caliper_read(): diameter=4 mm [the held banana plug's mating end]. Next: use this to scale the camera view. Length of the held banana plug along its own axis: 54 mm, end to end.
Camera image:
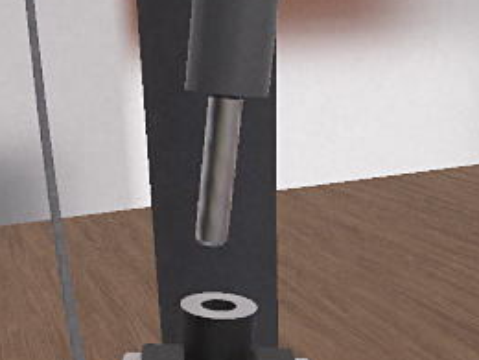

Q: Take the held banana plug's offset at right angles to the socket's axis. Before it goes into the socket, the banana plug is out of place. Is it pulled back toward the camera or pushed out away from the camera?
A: Pulled back
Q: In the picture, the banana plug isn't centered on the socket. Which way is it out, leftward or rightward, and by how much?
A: Leftward, 1.5 mm
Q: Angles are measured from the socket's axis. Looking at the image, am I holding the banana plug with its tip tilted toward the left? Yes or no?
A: Yes
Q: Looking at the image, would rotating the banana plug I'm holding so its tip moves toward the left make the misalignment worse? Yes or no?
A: Yes
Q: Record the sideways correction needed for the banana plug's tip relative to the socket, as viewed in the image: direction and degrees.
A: Right, 3°
